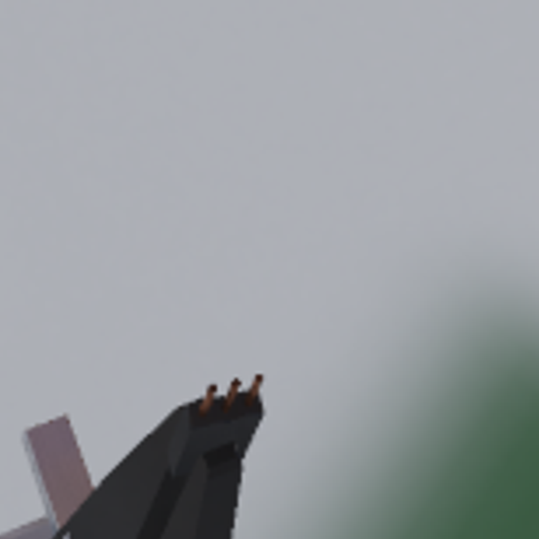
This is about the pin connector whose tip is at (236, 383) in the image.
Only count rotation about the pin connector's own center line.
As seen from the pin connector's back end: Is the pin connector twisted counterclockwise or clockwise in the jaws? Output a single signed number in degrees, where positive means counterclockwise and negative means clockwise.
9
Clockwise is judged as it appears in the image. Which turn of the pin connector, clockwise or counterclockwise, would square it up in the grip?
Counterclockwise
